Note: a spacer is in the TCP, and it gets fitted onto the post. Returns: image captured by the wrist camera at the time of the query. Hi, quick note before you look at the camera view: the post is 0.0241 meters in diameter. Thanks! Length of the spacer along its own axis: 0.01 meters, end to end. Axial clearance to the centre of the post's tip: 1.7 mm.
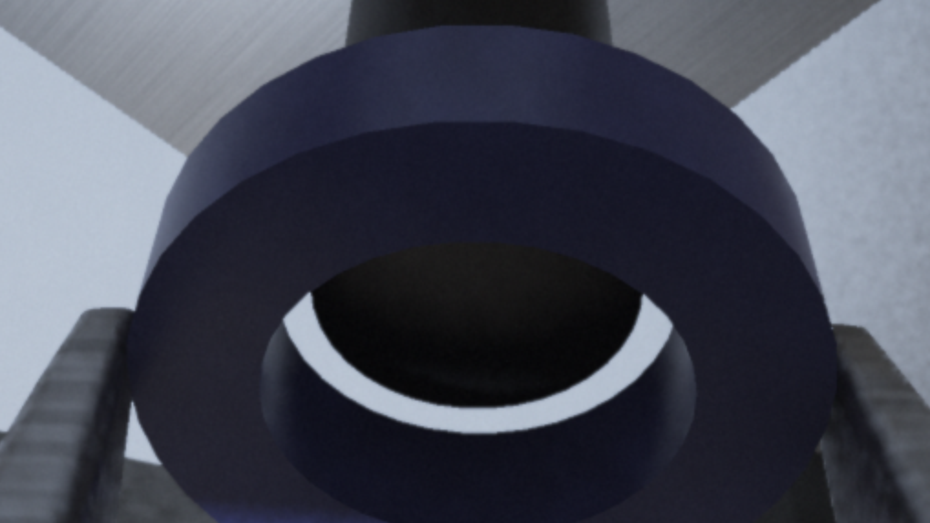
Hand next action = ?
It's lined up and straight, so guide it straight on.
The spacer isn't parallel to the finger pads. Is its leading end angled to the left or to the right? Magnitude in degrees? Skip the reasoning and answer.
3 degrees right
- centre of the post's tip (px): (475, 297)
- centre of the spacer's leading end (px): (476, 300)
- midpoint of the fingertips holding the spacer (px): (475, 333)
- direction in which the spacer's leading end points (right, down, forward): [0.06, -0.67, 0.74]
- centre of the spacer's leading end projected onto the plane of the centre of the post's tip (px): (476, 283)
